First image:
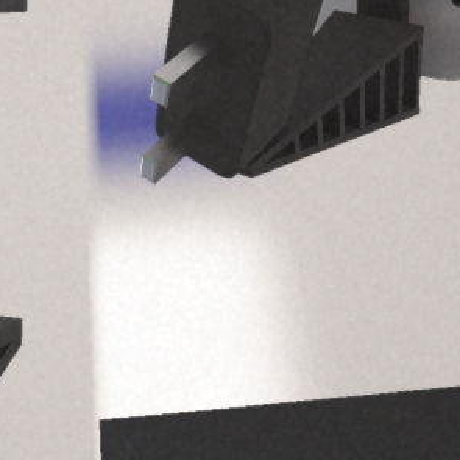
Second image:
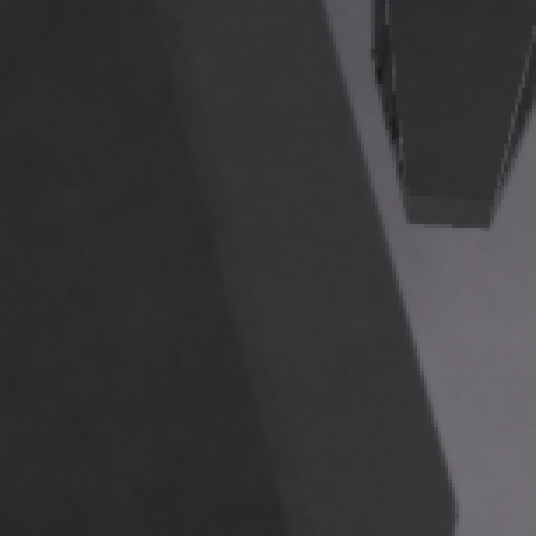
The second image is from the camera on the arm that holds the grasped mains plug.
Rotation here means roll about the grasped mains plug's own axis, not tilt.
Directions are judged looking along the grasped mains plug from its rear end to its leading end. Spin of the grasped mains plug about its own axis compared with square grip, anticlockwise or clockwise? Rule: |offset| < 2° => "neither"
anticlockwise
